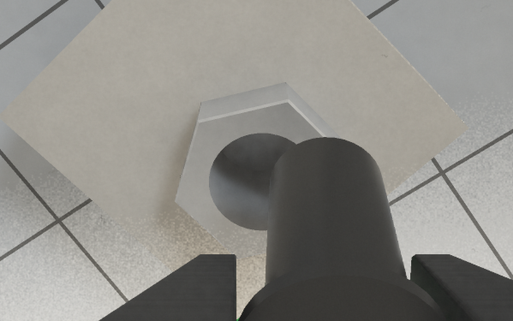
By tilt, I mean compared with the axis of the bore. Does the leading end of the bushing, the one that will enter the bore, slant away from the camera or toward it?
toward
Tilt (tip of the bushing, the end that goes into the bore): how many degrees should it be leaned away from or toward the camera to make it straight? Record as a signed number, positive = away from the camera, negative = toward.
6°
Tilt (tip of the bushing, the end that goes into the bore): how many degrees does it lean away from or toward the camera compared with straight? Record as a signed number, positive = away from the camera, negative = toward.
-6°
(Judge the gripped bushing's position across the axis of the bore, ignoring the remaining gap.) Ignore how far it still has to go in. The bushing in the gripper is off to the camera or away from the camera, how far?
To the camera, 5.8 mm.
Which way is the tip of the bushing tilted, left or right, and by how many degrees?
Right, 4 degrees
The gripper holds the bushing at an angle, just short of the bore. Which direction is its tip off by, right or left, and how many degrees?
Right, 4 degrees
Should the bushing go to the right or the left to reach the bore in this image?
The left
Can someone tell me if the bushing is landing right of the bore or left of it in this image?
It's landing right of it.
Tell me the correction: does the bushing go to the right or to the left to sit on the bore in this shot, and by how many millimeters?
To the left, 10.3 millimeters
